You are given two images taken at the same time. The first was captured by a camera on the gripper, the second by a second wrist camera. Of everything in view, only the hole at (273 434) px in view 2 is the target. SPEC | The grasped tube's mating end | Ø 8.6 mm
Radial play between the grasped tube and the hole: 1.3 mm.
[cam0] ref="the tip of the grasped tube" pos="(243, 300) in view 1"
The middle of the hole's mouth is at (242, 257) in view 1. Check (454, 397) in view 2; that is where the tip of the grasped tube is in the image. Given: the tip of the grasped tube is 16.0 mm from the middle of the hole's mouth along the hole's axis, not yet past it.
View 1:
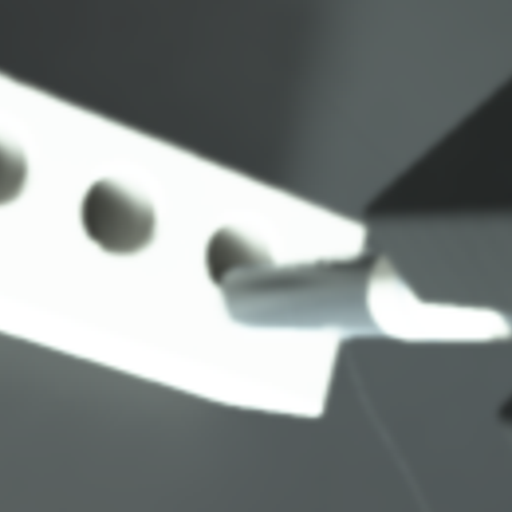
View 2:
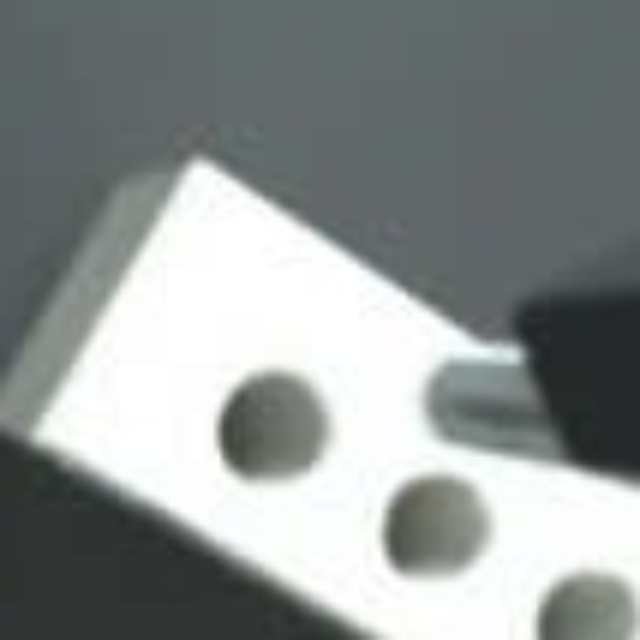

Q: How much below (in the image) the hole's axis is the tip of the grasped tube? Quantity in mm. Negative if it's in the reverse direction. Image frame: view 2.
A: -6.2
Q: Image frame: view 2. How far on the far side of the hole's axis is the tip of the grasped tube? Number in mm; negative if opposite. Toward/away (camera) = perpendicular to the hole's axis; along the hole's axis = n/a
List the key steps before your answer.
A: View 2: tip at (454, 397), hole at (273, 434)
View 1: tip at (243, 300), hole at (242, 257)
Let g be the gap along the axis, d the offset away from view 2's camera, and s the offset downward in view 2
s ≈ -6.2 mm
In view 2 it looks 13.8 mm out along the axis: 0.35 g + 0.93 d + 0.06 s = 13.8
In view 1 it looks -0.7 mm out along the axis: 0.49 g - 0.87 d + 0.08 s = -0.7
Solving: g = 16.0 mm, d = 9.2 mm
Final answer: +9.2
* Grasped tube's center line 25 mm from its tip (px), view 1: (375, 292)
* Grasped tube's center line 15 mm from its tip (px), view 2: (537, 409)
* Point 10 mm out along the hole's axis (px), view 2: (313, 444)
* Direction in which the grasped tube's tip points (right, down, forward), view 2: [-0.21, -0.07, 0.98]
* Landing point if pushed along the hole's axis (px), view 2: (376, 386)
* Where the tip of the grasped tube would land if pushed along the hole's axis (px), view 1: (186, 303)
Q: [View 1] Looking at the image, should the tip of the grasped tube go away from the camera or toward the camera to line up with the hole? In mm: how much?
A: Away, 9.4 mm
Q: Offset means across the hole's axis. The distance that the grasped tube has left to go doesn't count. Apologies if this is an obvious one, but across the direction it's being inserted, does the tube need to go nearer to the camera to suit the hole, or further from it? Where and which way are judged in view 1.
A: further
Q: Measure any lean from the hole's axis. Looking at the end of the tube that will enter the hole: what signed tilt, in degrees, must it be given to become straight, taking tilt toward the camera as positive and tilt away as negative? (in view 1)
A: -3°
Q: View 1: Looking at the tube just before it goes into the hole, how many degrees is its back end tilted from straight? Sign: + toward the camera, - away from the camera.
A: -3°
